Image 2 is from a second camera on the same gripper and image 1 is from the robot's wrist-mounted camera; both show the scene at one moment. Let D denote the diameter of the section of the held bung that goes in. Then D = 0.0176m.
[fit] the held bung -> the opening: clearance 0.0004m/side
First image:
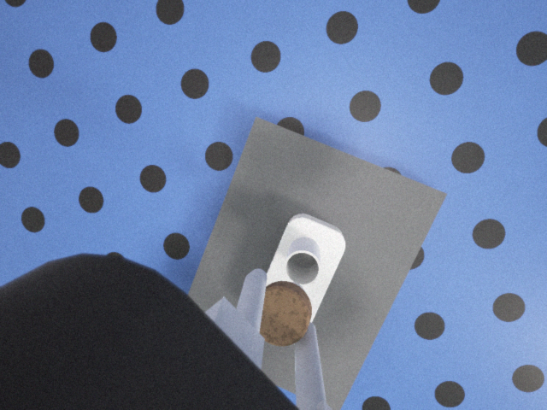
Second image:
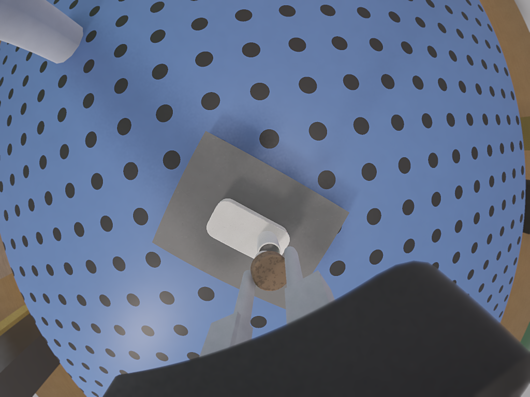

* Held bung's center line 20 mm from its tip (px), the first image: x=284, y=308
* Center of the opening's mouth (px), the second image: x=269, y=253
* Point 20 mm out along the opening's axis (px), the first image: x=300, y=280
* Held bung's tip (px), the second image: x=263, y=259
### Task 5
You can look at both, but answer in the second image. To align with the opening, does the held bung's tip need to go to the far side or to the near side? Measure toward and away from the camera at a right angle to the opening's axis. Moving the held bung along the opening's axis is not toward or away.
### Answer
Far side
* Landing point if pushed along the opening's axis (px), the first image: x=295, y=279
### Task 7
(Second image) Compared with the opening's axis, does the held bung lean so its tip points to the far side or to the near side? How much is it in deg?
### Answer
4 degrees to the far side
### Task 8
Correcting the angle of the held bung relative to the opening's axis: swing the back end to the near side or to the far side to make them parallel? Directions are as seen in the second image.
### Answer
Far side
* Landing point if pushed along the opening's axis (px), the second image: x=262, y=248
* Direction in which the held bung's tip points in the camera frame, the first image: [0.23, -0.01, 0.97]
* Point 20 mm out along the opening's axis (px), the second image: x=271, y=262
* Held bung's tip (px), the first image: x=292, y=296
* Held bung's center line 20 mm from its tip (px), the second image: x=268, y=268
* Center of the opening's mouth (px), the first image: x=302, y=268
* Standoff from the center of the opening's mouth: 24.2 mm
